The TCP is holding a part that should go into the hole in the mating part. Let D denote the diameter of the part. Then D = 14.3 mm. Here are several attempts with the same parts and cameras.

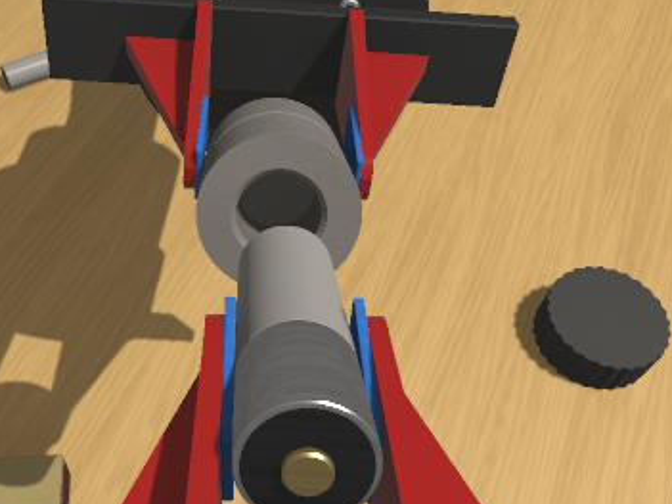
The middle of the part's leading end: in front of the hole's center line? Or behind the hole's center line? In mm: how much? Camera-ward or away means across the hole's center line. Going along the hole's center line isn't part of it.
0.0 mm
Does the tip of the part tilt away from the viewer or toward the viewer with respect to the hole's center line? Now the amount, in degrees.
0 deg
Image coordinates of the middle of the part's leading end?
(284, 269)
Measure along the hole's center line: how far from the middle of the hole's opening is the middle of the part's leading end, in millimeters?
26.0 mm

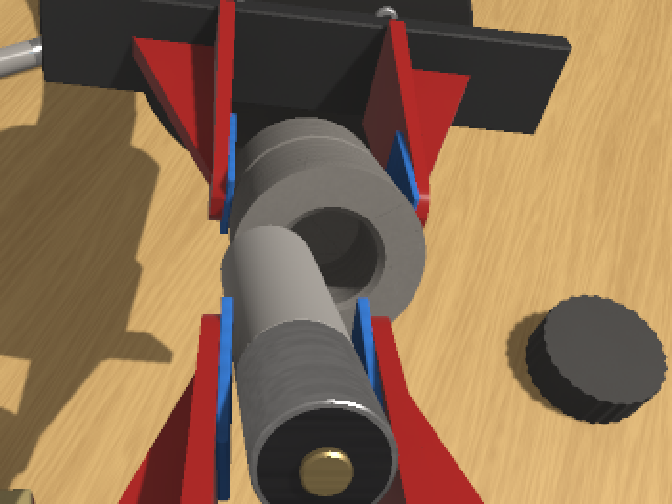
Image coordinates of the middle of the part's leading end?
(267, 269)
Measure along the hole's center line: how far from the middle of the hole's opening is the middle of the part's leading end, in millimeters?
2.7 mm

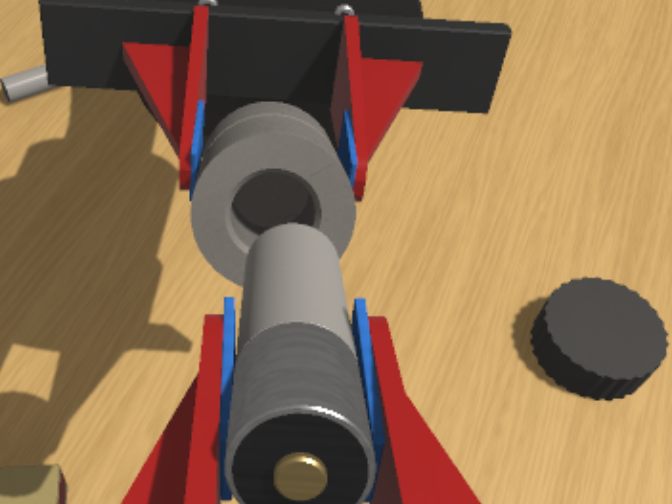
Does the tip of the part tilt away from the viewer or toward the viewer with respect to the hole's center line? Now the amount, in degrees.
toward, 2 deg
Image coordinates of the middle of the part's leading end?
(292, 266)
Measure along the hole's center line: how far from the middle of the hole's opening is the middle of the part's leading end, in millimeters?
26.9 mm

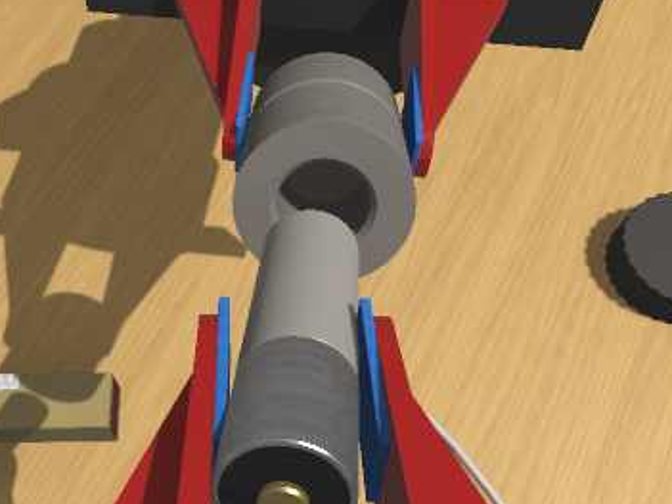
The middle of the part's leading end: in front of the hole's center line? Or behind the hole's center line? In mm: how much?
in front, 0.1 mm
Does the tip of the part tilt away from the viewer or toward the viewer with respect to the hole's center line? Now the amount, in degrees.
away, 2 deg
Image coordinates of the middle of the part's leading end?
(310, 251)
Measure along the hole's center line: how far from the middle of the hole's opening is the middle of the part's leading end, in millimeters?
14.8 mm

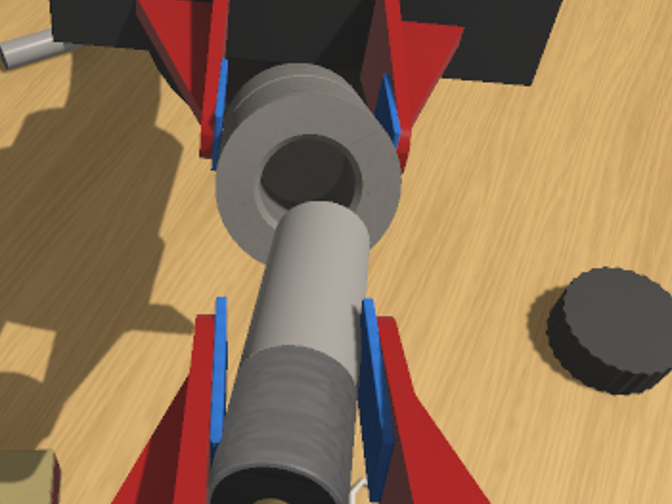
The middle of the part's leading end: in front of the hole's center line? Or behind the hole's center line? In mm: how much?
behind, 4.5 mm
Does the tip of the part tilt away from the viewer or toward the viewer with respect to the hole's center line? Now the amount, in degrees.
toward, 10 deg
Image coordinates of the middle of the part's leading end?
(321, 241)
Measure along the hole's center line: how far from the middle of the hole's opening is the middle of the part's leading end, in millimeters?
13.8 mm

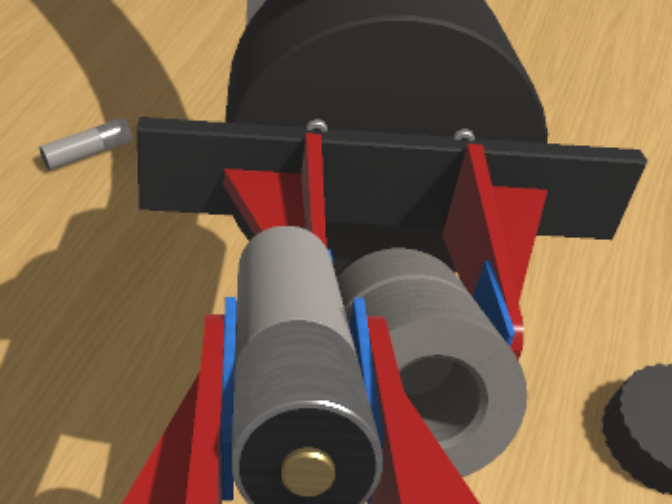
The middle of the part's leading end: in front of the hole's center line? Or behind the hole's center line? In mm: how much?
in front, 31.0 mm
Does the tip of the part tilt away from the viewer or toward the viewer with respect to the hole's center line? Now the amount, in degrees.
toward, 3 deg
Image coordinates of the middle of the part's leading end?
(284, 269)
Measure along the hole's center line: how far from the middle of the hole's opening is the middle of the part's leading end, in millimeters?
2.2 mm
